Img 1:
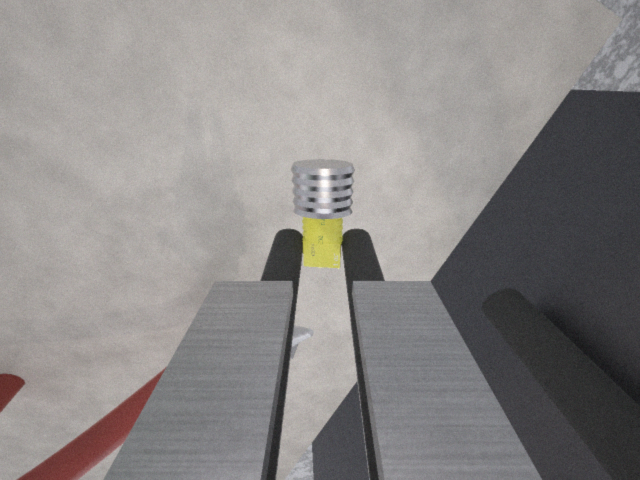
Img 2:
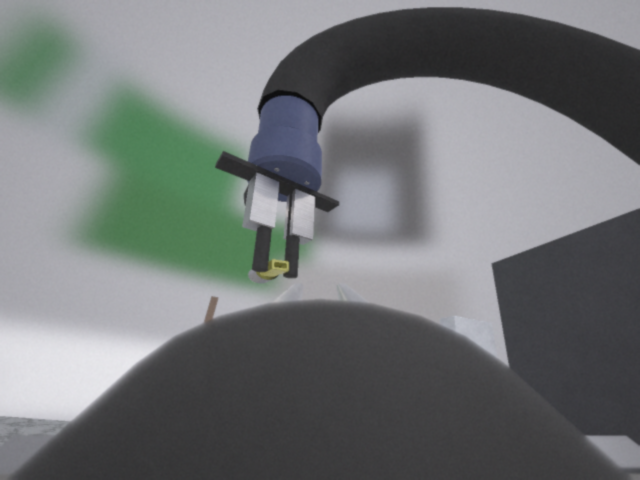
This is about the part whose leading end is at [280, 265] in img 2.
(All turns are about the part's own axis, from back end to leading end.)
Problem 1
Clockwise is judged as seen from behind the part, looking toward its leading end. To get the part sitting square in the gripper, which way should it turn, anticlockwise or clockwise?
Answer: Anticlockwise
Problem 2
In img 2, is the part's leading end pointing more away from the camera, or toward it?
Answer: Toward
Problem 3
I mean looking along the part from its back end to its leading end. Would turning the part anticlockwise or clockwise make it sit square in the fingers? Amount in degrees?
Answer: 5 degrees anticlockwise
